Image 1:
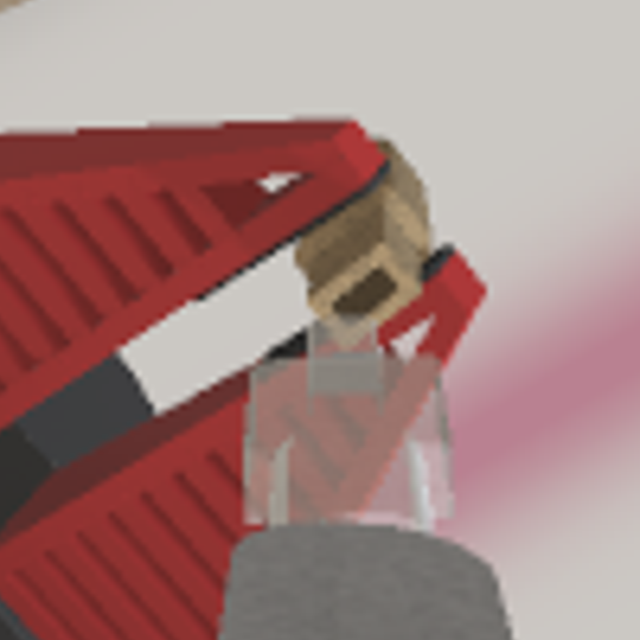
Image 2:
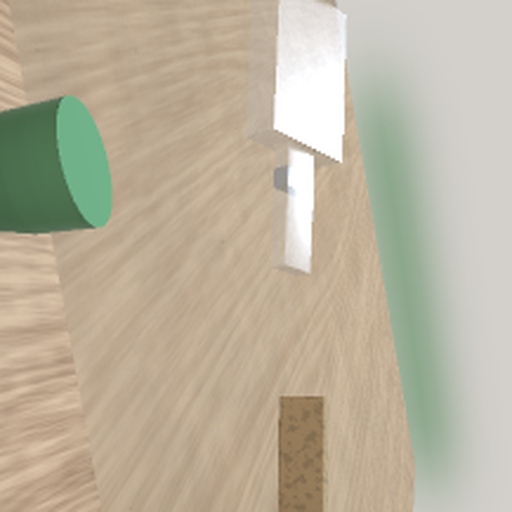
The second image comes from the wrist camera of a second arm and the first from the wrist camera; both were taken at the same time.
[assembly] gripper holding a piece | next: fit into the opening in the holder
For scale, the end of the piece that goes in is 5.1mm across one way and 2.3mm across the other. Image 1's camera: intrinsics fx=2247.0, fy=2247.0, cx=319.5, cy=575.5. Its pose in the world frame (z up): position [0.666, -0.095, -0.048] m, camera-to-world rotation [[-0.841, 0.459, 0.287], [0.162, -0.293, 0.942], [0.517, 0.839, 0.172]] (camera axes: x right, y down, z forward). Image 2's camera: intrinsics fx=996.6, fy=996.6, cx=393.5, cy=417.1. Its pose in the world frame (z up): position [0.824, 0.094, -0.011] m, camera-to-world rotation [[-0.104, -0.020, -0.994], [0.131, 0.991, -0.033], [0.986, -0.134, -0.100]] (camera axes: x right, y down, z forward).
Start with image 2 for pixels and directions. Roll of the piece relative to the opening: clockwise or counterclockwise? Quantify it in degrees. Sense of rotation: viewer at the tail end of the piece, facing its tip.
clockwise, 36°
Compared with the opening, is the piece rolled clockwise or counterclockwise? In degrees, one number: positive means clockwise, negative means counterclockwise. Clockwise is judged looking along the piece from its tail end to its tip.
36
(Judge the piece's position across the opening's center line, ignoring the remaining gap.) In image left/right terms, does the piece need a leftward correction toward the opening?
No
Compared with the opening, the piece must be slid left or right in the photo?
Right
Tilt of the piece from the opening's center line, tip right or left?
left
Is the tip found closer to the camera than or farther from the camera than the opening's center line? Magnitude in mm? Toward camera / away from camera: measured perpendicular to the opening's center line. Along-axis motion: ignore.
0 mm
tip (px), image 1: [343, 331]
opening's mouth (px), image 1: [364, 297]
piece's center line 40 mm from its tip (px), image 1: [349, 510]
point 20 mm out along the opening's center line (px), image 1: [364, 359]
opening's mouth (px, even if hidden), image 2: [304, 400]
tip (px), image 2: [290, 270]
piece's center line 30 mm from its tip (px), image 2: [299, 38]
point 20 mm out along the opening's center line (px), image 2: [305, 239]
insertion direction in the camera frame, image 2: [0.00, 0.99, -0.12]
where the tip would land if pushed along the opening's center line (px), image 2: [289, 399]
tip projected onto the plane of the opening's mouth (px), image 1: [344, 284]
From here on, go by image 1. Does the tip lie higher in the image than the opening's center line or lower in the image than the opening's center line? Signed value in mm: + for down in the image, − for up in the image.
-1
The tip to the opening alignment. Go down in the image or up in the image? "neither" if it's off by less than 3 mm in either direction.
neither
